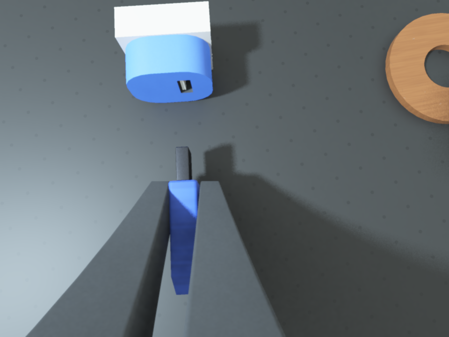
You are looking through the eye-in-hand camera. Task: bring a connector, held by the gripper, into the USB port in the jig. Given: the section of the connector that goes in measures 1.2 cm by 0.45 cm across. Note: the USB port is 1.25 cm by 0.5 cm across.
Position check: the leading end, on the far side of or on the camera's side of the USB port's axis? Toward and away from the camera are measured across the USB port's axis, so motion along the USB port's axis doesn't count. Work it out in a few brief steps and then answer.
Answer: Leading end at (183, 150), USB port at (185, 86)
Gap along the axis ≈ 25.2 mm
Pushed straight in, it lands at (180, 84)
Its miss has a component of 2.1 px towards the camera
Scale that way ≈ 1.02 px/mm
Offset = 2.1 / 1.02 = 2.1 mm
Final answer: Camera's side
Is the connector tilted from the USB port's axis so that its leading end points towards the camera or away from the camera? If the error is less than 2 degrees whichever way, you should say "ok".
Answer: ok
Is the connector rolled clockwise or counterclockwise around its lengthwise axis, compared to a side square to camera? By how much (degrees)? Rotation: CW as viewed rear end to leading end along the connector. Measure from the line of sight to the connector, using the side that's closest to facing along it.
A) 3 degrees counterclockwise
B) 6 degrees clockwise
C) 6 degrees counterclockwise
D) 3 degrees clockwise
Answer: C
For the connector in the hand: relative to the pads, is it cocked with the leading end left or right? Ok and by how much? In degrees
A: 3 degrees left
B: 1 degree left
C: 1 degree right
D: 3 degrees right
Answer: A
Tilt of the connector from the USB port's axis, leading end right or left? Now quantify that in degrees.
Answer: 1 degree right
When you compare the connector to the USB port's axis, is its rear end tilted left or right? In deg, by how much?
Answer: 1 degree left
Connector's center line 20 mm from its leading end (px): (185, 204)
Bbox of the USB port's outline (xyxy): [176, 79, 193, 93]
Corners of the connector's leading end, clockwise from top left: (175, 146), (188, 146), (191, 153), (179, 153)
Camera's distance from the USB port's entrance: 13.5 cm
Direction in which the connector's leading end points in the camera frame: [-0.05, -0.99, 0.16]
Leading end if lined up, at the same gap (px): (188, 151)
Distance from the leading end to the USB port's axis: 2.7 mm
